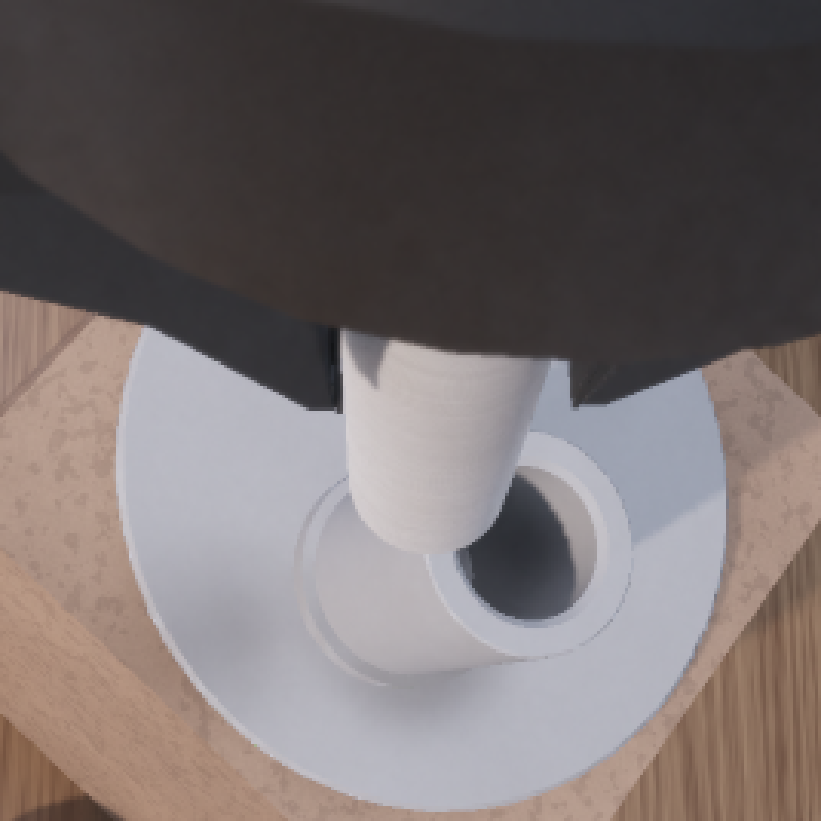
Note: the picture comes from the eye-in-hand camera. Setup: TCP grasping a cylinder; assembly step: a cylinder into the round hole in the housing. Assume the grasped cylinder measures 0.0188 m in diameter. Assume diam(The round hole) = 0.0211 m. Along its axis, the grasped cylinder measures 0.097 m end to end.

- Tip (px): (427,475)
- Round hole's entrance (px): (530,541)
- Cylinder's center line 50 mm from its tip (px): (441,377)
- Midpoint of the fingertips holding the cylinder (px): (452,314)
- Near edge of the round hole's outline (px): (463,562)
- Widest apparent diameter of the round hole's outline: 157 px
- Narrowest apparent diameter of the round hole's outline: 139 px
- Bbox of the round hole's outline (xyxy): [458, 464, 601, 619]
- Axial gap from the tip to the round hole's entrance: 33.0 mm
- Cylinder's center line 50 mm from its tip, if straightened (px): (618,404)
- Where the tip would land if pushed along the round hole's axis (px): (337,509)
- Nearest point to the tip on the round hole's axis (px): (642,512)
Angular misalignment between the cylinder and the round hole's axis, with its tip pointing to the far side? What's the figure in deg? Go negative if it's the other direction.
18
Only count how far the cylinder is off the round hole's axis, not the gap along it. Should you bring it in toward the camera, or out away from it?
Out away from it
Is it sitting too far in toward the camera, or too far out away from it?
Too far in toward the camera
